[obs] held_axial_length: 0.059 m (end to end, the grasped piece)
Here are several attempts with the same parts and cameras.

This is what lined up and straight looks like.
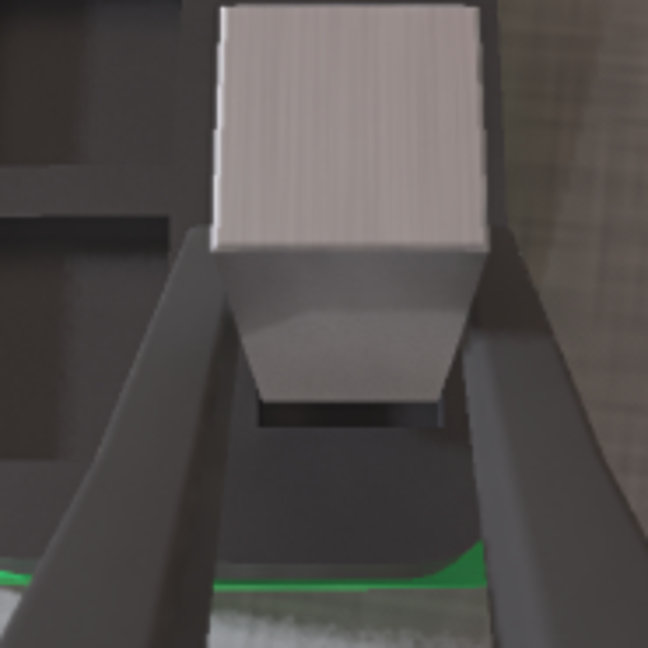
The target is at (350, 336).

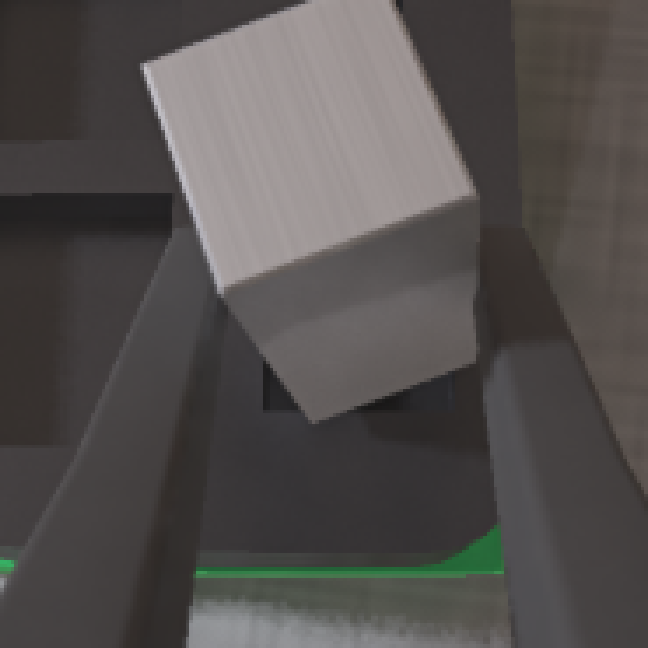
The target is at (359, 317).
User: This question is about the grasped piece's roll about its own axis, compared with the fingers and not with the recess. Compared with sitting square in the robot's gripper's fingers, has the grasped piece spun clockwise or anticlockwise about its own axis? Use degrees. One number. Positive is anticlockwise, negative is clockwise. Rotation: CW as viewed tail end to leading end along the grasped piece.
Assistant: +20.1
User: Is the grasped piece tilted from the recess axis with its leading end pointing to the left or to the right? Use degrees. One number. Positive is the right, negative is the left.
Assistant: +5.2
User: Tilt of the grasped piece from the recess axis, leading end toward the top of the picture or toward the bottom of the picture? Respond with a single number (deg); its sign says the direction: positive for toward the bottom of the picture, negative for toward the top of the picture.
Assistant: +0.4

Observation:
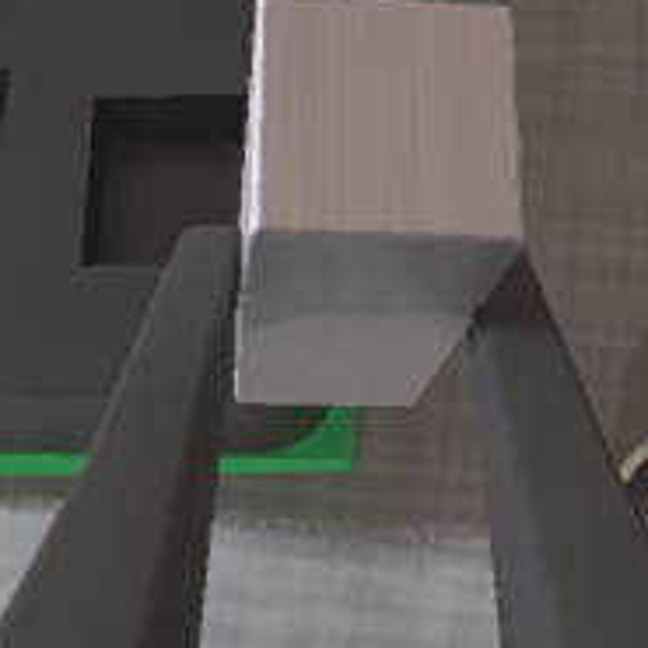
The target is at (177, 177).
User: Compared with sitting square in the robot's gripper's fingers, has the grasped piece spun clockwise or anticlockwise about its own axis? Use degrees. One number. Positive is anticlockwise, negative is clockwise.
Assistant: 0.0
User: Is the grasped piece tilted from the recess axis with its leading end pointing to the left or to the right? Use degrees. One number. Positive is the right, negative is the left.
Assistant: -5.8

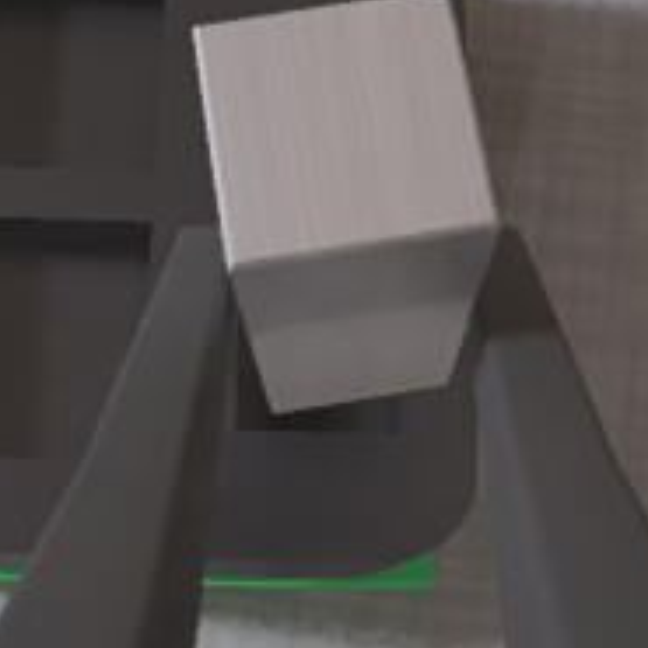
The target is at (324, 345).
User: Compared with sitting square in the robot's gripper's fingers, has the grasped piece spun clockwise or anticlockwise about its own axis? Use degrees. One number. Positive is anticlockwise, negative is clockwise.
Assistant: +9.7
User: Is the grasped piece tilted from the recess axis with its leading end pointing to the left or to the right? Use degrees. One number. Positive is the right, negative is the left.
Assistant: +7.4
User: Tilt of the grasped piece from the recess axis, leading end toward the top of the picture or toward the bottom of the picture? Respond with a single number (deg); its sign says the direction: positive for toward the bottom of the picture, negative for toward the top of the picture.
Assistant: +0.2

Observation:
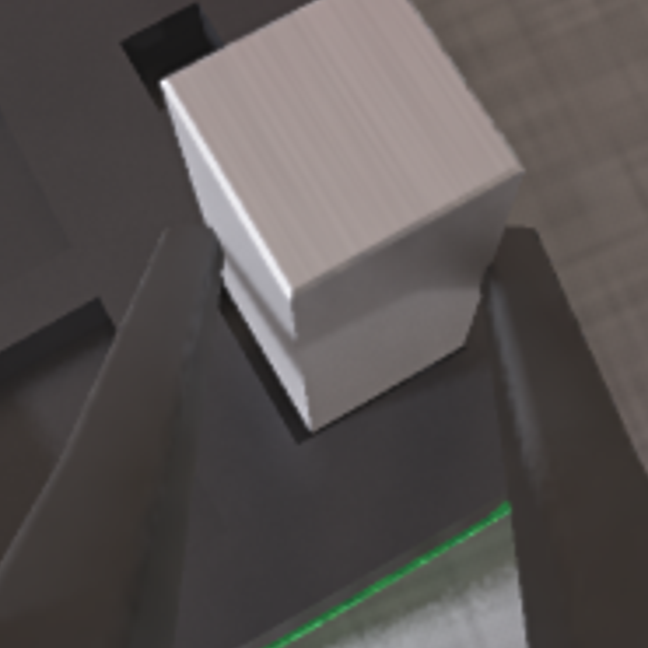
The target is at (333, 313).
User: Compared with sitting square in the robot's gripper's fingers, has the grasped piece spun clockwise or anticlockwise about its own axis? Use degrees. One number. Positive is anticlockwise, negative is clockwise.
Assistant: +30.3
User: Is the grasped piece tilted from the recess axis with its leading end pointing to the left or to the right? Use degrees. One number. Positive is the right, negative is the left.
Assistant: 0.0
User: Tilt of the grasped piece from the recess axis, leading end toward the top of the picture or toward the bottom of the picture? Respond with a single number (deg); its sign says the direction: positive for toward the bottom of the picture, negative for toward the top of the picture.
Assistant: -0.1

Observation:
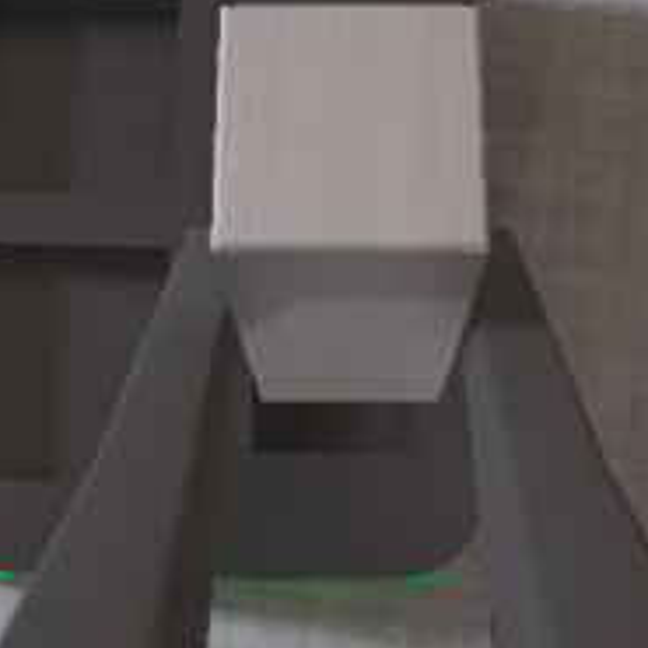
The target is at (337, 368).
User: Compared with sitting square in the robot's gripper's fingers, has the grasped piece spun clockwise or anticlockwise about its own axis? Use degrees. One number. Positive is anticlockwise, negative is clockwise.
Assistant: 0.0
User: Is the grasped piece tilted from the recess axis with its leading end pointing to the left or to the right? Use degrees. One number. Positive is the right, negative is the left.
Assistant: +6.9
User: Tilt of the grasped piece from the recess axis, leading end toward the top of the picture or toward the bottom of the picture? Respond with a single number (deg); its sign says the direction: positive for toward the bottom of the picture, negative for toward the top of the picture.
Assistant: +3.2

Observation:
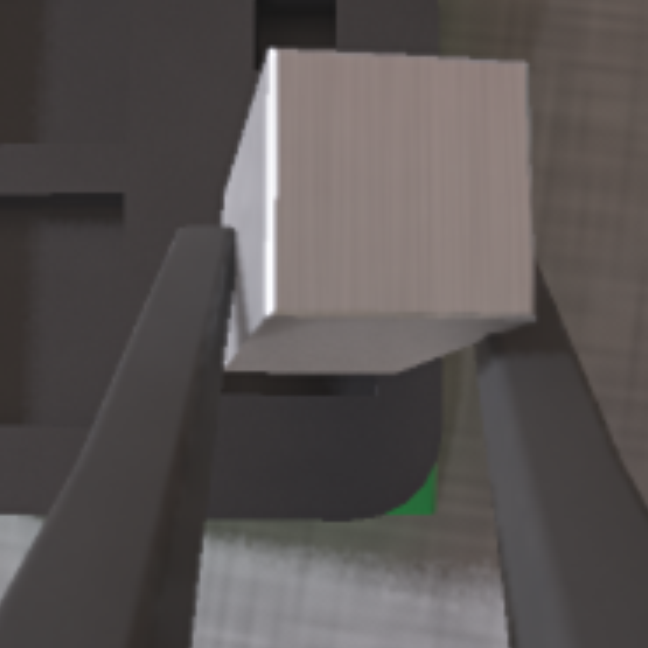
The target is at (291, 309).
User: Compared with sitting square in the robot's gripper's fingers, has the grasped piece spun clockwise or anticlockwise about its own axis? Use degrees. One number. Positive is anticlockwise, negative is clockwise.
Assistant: 0.0
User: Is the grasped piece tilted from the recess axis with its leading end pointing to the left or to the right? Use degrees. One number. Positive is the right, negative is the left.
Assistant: -8.9
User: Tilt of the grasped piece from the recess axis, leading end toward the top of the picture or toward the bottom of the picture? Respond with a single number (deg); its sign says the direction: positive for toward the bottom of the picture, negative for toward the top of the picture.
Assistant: +0.5

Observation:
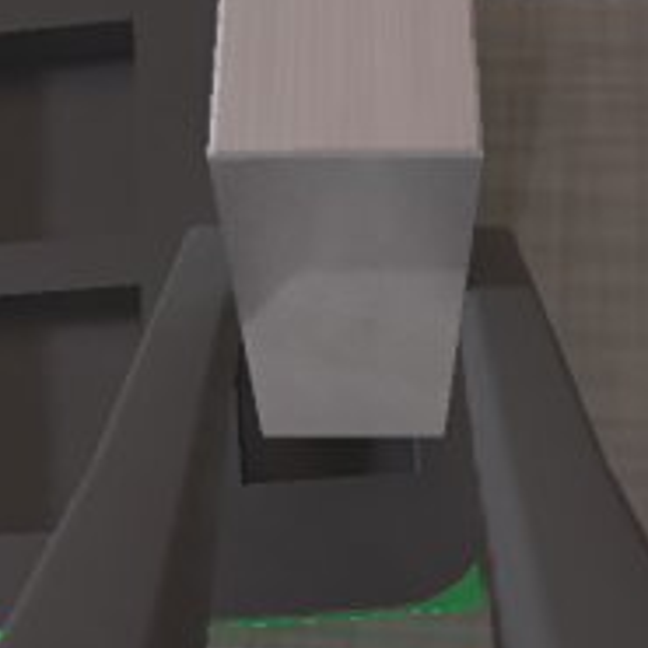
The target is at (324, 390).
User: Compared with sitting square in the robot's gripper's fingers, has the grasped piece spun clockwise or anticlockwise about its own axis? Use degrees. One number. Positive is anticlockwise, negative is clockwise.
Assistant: -0.1
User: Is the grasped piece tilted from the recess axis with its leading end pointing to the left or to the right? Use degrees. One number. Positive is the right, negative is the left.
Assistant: +0.8
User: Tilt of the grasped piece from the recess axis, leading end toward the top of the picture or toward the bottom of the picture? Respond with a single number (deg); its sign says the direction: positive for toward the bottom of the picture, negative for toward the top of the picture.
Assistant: +12.6
